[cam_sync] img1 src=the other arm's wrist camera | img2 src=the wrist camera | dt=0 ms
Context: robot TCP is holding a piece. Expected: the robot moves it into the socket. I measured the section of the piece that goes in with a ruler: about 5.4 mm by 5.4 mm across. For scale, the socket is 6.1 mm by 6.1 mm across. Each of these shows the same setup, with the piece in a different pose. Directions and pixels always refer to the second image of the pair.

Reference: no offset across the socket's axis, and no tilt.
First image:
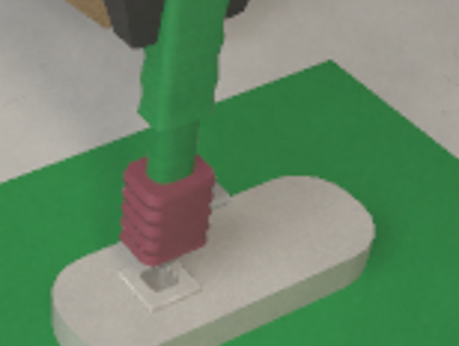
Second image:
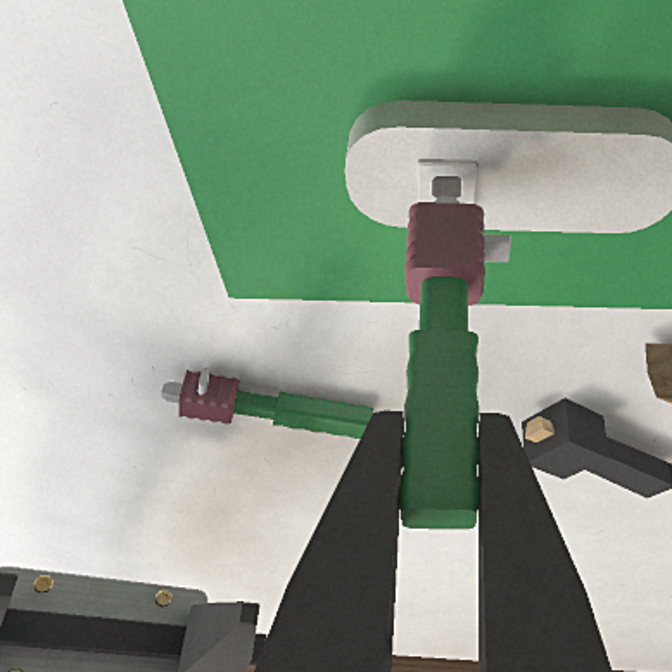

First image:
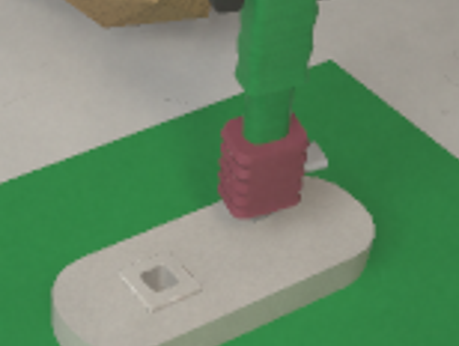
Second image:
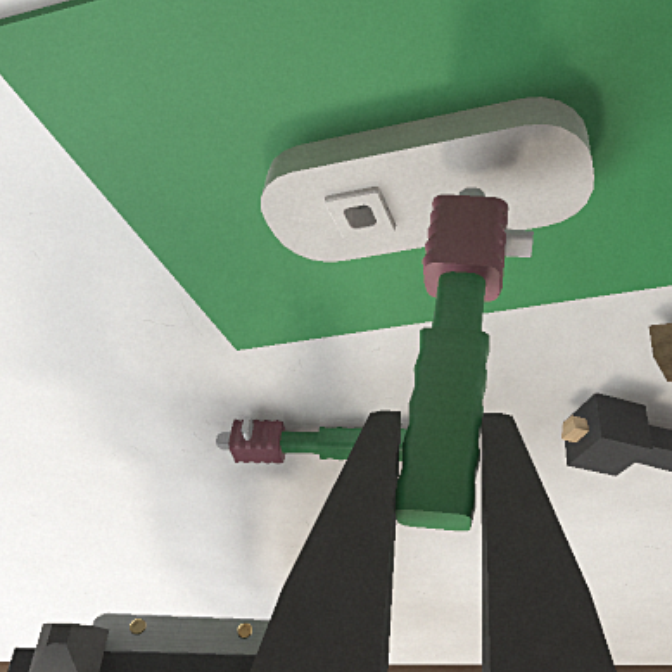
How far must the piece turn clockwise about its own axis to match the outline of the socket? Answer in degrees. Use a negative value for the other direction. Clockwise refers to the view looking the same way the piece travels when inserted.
-13.5
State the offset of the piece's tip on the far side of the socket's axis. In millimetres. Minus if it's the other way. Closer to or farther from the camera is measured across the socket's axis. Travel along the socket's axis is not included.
-11.6
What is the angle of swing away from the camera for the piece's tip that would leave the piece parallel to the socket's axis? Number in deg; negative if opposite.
3.9
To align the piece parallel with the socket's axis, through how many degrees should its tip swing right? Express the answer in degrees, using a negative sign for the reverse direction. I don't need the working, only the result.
-4.8
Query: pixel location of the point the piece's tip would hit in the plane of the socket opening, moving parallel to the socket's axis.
(472, 184)

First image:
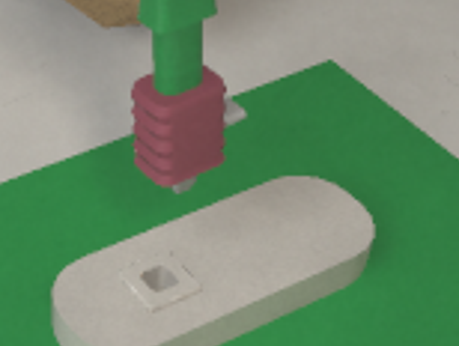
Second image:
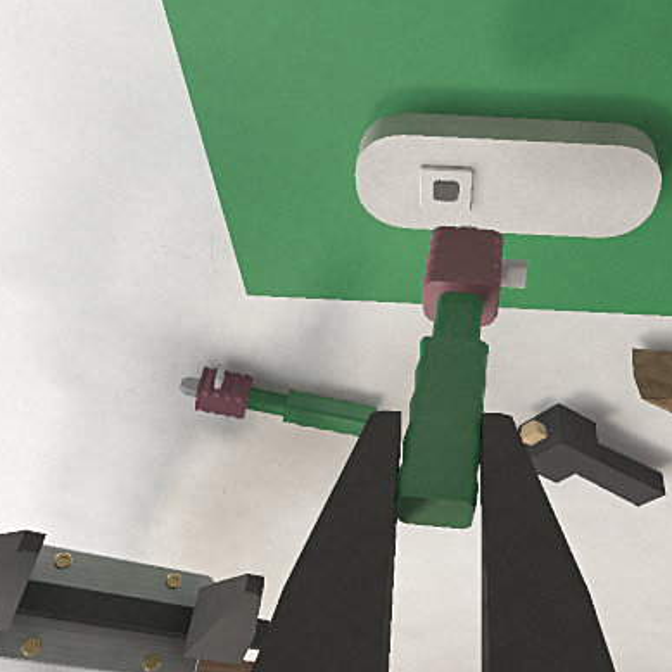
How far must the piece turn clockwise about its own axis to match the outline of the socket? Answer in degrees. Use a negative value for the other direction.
0.0
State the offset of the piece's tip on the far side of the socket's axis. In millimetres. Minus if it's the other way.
-4.0
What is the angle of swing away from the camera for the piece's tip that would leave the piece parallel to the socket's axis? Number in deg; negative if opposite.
-5.2
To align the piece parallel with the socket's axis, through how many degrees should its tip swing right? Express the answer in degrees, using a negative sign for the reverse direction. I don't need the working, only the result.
-3.0
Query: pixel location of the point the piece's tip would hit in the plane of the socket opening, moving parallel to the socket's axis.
(471, 178)

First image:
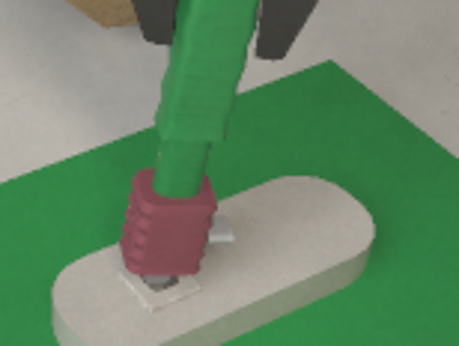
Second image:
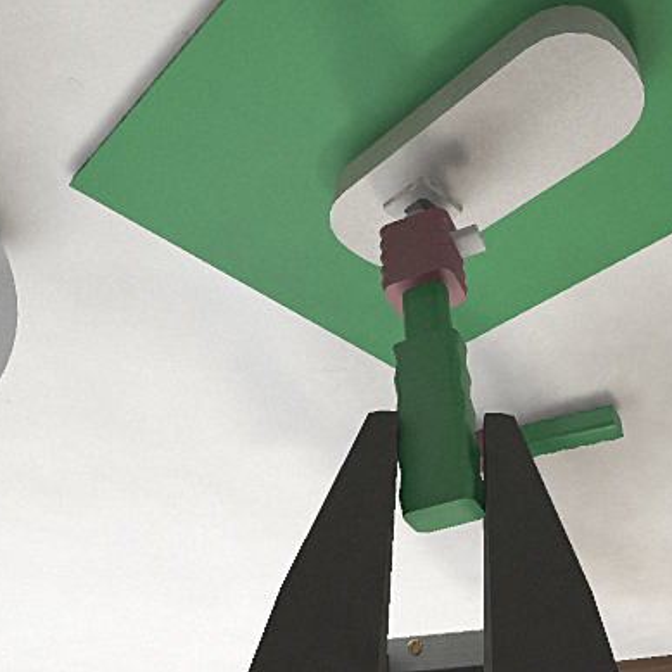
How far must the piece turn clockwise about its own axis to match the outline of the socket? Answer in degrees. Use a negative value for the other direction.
-22.6
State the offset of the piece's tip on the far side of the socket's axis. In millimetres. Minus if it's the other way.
0.9
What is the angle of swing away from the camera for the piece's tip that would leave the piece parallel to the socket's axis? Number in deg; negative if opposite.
-4.4
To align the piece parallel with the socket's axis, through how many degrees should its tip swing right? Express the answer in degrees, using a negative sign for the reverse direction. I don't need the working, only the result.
5.3
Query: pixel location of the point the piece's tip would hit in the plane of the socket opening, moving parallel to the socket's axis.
(418, 215)

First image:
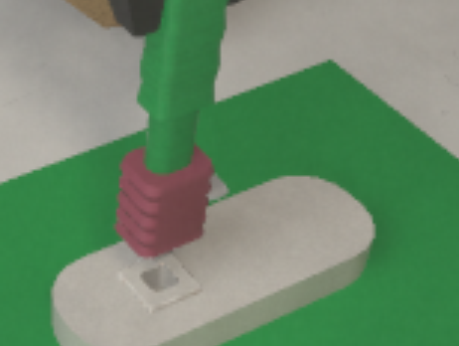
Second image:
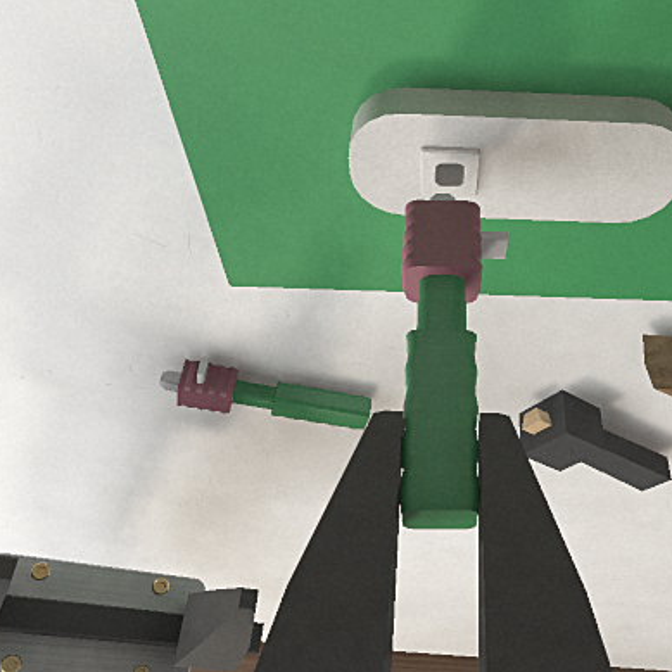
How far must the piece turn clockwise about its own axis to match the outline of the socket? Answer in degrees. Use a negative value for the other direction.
0.7
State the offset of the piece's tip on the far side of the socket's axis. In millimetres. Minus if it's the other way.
0.1
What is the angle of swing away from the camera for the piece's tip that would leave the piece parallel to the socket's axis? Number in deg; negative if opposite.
0.9
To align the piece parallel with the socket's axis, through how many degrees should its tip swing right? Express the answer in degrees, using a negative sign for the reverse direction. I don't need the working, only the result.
0.8
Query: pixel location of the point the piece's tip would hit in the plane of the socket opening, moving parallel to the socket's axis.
(443, 175)

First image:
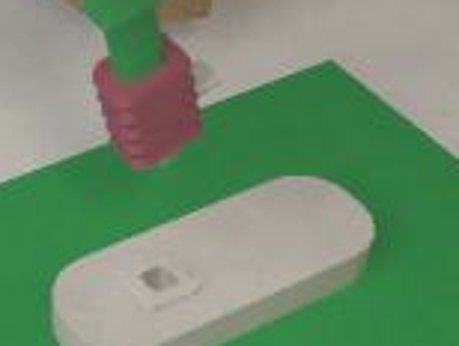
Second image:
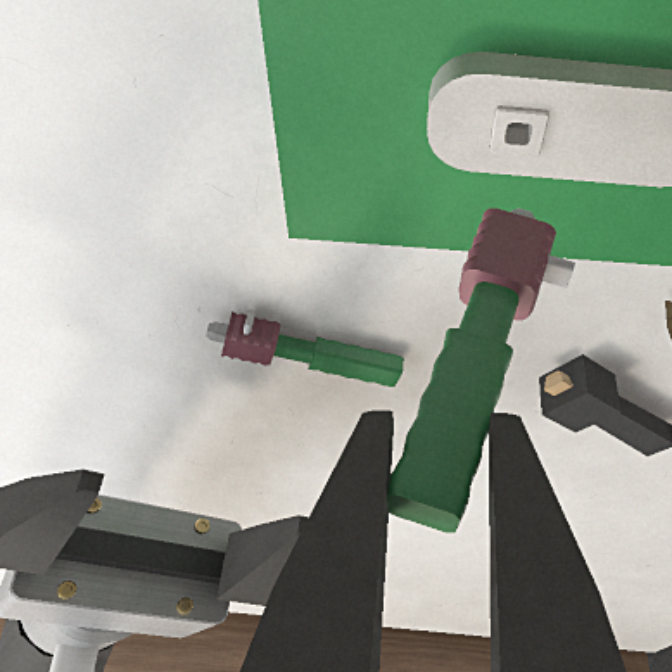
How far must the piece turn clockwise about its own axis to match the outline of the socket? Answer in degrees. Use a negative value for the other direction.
-1.1
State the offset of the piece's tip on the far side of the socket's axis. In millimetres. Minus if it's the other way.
-2.0
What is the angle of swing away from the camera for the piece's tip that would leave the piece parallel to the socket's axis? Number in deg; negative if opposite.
-3.7
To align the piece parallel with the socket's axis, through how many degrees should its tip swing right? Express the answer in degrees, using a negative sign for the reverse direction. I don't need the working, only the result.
-15.4
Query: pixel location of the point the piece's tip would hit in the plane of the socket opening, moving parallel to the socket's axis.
(517, 127)
